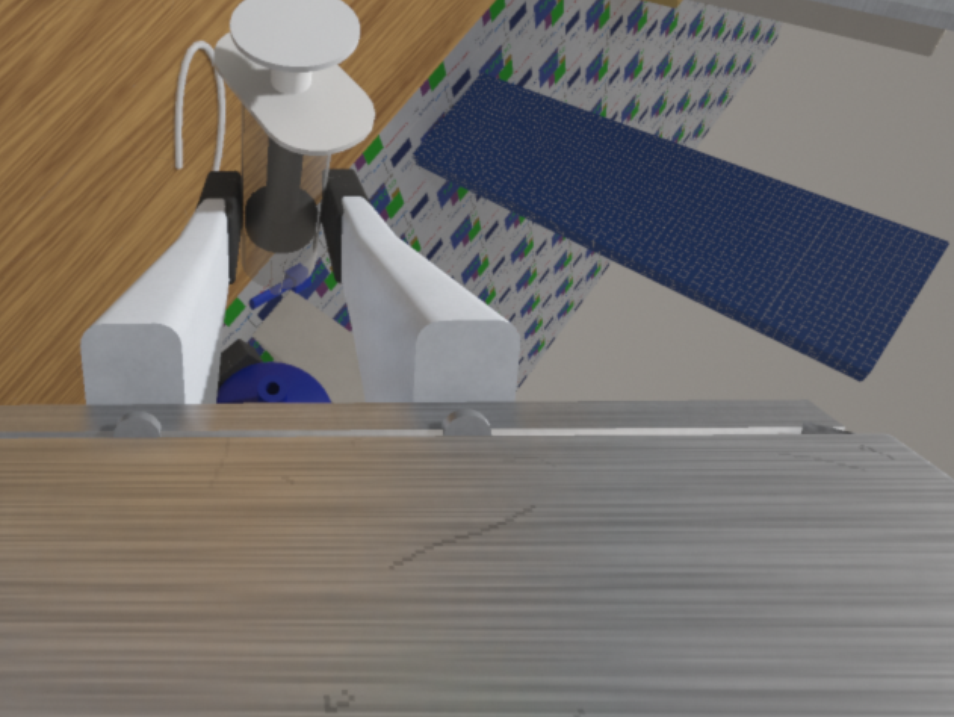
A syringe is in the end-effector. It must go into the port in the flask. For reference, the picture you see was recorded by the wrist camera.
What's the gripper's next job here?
Tilt the syringe's back end 2.8 degrees to the far side, pivoting on its tip. Then push it straight in.
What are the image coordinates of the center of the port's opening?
(272, 388)
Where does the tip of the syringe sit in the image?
(275, 290)
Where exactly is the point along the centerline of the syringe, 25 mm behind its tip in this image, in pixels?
(279, 243)
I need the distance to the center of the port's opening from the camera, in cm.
27.8 cm
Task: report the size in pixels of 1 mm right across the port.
2.6
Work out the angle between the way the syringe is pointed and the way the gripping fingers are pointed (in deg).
56.0
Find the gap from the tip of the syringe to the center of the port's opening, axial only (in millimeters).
65.3
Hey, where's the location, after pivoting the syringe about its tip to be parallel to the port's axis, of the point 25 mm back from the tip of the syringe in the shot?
(276, 240)
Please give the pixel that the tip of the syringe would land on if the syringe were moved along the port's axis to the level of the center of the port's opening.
(273, 388)
